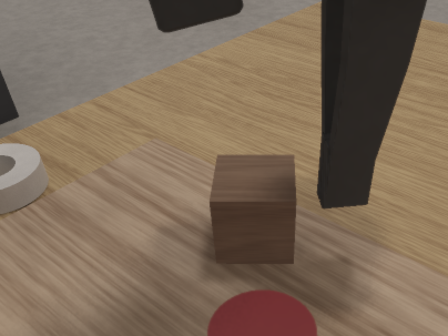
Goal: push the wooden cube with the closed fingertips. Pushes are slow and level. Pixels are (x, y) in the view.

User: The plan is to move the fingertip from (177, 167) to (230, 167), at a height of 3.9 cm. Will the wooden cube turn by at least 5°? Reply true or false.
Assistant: true
